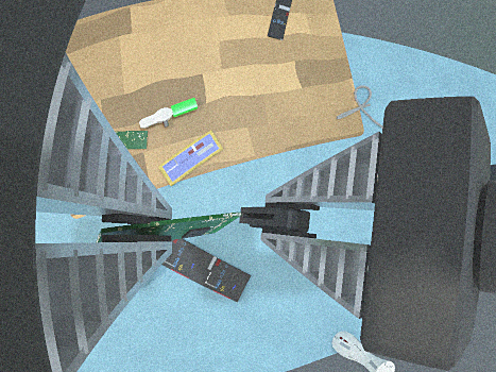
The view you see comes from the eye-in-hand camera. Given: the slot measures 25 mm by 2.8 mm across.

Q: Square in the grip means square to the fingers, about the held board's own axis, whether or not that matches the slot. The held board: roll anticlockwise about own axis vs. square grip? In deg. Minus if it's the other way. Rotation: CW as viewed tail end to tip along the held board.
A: 17
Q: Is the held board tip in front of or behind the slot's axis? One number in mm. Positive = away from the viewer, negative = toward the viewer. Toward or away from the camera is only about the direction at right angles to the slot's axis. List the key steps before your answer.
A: Tip at [227, 223], slot at [257, 216]
Gap along the axis ≈ 25.1 mm
Pushed straight in, it lands at [267, 228]
Its miss has a component of 11.9 px toward the viewer
Scale that way ≈ 1.26 px/mm
Offset = 11.9 / 1.26 = 9.4 mm
Final answer: -9.4
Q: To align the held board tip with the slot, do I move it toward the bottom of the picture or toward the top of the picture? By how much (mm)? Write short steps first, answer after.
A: Tip at [227, 223], slot at [257, 216]
Gap along the axis ≈ 25.1 mm
Pushed straight in, it lands at [267, 228]
Its miss has a component of 10.4 px toward the bottom of the picture
Scale that way ≈ 1.96 px/mm
Offset = 10.4 / 1.96 = 5.3 mm
Final answer: up, 5.3 mm
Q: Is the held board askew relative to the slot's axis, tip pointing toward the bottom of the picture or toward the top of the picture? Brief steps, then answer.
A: Tip at [227, 223]
50 mm back along its center line: [120, 238]
If it were straight, that would be at [120, 210]
The difference has a component of 27.7 px toward the bottom of the picture
At about 2.81 px/mm, that's 27.7 / 2.81 = 9.9 mm
Its tail end leans asin(9.9 / 50) = 11° that way, so its tip points toward the top of the picture
Final answer: up
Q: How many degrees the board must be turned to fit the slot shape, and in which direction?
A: 23° clockwise
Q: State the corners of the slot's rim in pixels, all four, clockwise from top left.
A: [243, 212], [273, 214], [273, 219], [242, 217]
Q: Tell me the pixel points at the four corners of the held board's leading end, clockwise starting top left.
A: [214, 229], [241, 211], [242, 215], [215, 233]
